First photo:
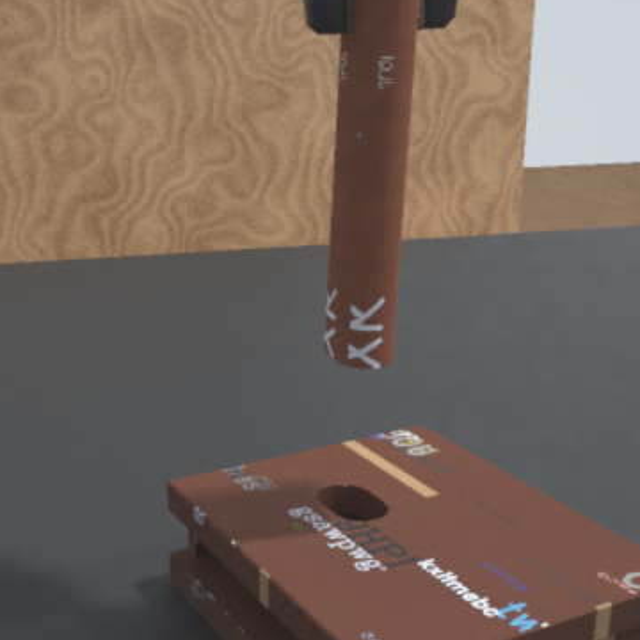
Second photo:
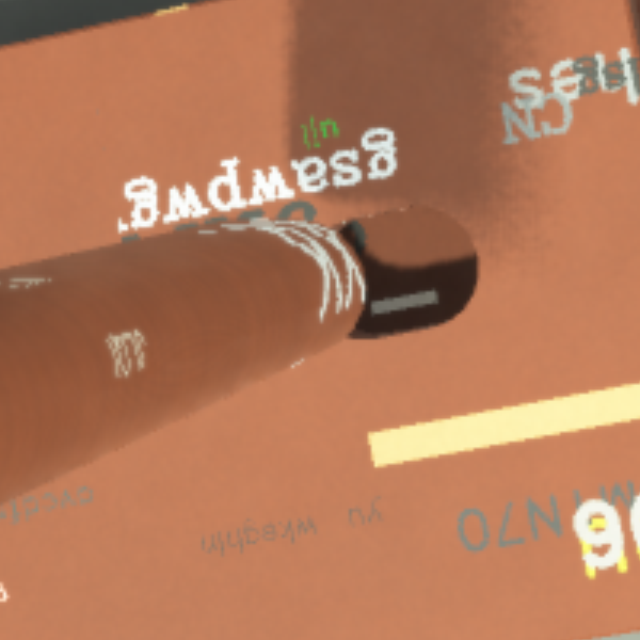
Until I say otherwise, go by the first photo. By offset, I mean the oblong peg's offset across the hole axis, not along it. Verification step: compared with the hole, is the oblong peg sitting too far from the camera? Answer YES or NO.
NO
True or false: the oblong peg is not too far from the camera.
True
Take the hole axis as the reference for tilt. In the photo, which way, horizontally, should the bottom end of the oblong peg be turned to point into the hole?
Right
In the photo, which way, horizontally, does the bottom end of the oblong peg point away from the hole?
Left
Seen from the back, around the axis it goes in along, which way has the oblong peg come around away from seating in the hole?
Clockwise
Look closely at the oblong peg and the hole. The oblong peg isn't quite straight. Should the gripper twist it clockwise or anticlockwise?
anticlockwise
